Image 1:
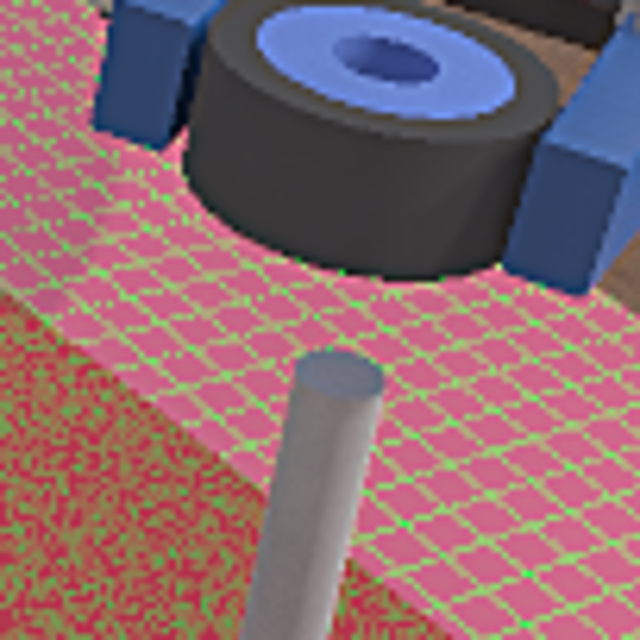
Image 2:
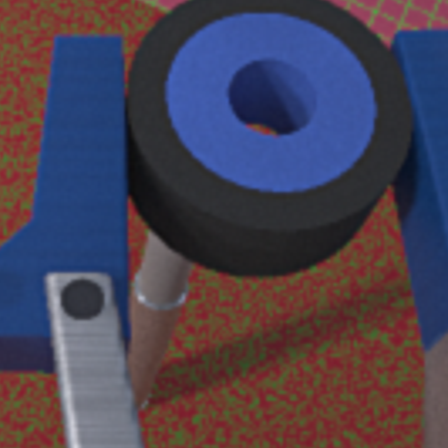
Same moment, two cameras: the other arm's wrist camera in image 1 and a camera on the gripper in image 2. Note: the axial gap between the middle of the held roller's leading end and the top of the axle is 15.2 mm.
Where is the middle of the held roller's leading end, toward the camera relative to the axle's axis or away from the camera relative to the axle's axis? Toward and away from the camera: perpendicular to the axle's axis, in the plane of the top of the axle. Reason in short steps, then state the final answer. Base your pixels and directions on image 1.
Image 1: leading end at (351, 198), axle at (341, 373)
Image 2: leading end at (251, 158), axle at (196, 157)
Let g be the gap along the axis, d the offset away from image 1's camera, and s the offset to the right in image 1
s ≈ -2.9 mm
In image 1 it looks 18.2 mm out along the axis: 0.86 g + 0.52 d = 18.2
In image 2 it looks 1.7 mm out along the axis: 0.53 g - 0.74 d - 0.41 s = 1.7
Solving: g = 15.1 mm, d = 10.1 mm
Final answer: away

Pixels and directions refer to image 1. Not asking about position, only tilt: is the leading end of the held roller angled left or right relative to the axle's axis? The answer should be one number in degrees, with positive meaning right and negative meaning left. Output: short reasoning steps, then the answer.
Leading end at (351, 198)
10 mm back along its center line: (372, 113)
If it were straight, that would be at (369, 114)
The difference has a component of 2.7 px right
At about 9.77 px/mm, that's 2.7 / 9.77 = 0.3 mm
Its top leans asin(0.3 / 10) = 2° that way, so its leading end points left
Final answer: -2

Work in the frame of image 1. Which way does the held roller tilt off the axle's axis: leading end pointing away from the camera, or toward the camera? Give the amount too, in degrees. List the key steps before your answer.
Leading end at (351, 198)
10 mm back along its center line: (372, 113)
If it were straight, that would be at (369, 114)
The difference has a component of 1.4 px away from the camera
At about 4.17 px/mm, that's 1.4 / 4.17 = 0.3 mm
Its top leans asin(0.3 / 10) = 2° that way, so its leading end points toward the camera
Final answer: toward, 2°
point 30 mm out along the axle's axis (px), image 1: (397, 120)
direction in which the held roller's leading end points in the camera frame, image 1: [-0.14, 0.85, 0.51]
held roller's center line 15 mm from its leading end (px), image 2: (271, 101)
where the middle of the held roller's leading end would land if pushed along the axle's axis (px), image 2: (232, 208)
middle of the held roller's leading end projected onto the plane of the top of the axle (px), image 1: (324, 321)
